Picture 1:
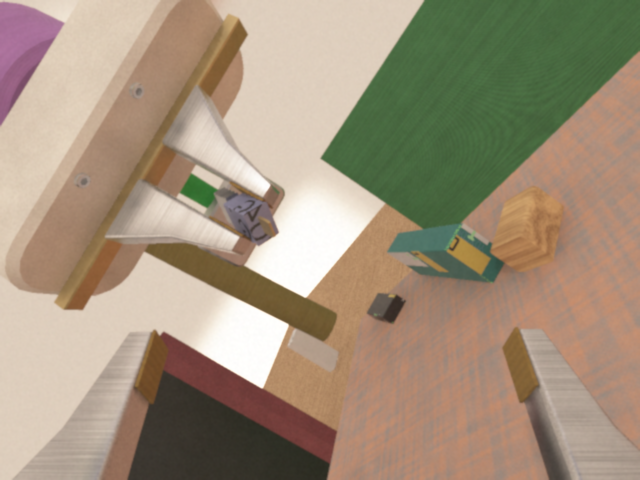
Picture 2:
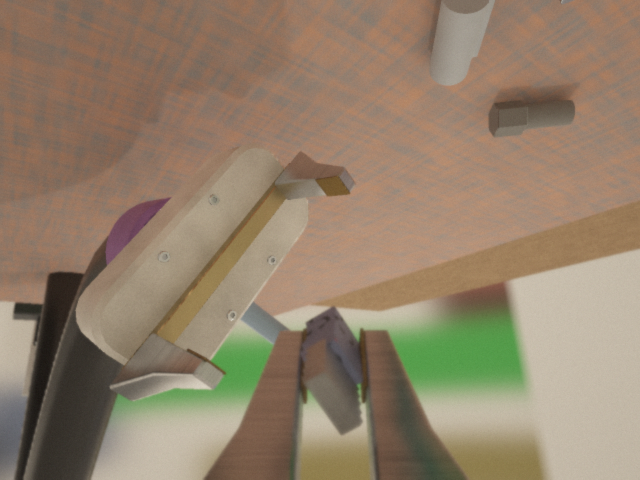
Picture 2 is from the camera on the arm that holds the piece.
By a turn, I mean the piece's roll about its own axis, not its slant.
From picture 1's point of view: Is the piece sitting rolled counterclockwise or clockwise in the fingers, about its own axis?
clockwise

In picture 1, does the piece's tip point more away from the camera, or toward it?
toward

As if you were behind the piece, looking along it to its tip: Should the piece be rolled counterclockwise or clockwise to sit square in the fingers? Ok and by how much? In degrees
clockwise, 31°

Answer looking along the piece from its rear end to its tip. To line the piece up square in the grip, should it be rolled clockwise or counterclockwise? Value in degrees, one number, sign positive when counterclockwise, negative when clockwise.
-31
